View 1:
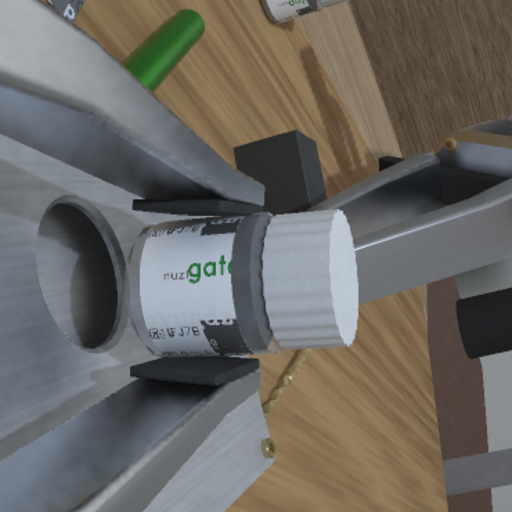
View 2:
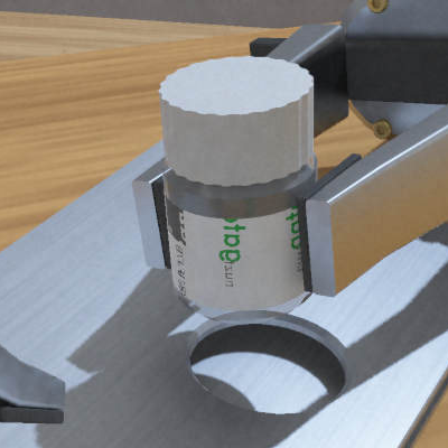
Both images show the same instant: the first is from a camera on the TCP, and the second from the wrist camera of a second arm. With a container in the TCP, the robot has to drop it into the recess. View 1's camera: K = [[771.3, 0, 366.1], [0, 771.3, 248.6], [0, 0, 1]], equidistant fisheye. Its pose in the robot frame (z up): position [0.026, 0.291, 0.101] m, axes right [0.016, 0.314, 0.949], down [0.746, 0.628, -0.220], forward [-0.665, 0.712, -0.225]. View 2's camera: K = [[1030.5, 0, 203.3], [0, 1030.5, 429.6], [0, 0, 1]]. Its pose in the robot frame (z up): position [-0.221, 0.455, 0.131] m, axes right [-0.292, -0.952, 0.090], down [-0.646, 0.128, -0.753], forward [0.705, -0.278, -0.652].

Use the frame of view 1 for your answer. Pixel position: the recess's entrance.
[86, 273]
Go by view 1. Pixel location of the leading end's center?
[151, 290]
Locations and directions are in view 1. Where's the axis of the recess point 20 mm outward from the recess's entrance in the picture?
[168, 252]
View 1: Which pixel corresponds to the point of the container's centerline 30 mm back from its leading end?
[294, 281]
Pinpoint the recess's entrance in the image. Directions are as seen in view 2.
[269, 358]
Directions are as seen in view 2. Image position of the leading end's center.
[245, 290]
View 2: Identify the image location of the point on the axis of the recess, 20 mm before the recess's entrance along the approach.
[283, 271]
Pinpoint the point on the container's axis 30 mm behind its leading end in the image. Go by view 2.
[238, 139]
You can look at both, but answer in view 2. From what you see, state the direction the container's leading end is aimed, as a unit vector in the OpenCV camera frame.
[0.06, 0.77, 0.63]
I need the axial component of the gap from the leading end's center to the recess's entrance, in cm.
1.38 cm
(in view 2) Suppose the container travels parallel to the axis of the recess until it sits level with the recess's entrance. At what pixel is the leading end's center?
[237, 349]
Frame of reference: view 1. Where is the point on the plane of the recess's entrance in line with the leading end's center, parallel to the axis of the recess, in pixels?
[96, 304]
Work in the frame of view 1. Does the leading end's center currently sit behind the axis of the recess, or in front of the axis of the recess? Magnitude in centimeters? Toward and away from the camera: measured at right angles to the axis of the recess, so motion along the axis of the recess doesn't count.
Behind, 0.08 cm
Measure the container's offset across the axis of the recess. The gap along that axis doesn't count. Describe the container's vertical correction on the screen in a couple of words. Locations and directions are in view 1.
Move it up
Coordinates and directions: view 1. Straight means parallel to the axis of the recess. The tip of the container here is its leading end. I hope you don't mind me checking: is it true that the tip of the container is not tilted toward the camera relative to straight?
No
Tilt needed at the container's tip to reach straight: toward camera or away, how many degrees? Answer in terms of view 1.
Away, 3°
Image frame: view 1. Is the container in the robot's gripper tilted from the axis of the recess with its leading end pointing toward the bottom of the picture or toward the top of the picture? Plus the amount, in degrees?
Up, 9°
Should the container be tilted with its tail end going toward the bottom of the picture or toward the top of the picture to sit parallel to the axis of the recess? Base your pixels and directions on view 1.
Up
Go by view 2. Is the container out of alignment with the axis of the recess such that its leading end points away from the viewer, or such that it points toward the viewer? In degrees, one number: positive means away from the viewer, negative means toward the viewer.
0
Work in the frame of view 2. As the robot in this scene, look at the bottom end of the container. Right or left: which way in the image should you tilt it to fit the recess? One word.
left
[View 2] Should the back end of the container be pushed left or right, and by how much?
Right, 9°
